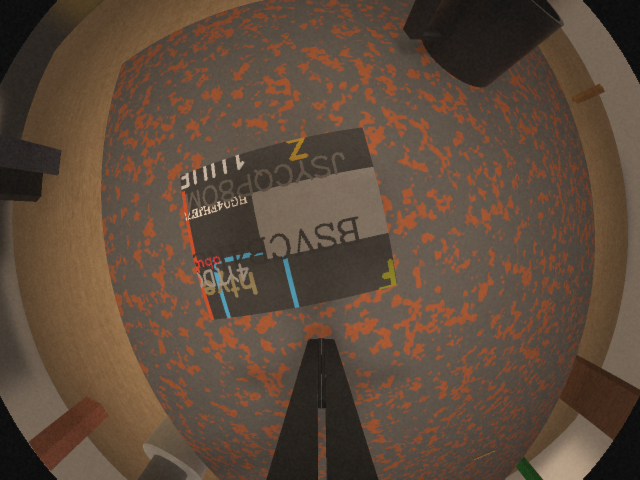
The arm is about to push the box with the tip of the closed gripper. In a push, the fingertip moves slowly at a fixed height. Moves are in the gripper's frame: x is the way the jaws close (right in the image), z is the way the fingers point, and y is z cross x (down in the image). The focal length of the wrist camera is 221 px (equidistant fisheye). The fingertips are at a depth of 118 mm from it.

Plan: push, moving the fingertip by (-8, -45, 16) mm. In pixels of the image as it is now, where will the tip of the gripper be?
(304, 263)

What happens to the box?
It slides along with almost no turn.

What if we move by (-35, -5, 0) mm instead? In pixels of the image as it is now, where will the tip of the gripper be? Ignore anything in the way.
(259, 336)

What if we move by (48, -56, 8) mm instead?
(417, 248)

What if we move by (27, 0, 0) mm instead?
(367, 341)
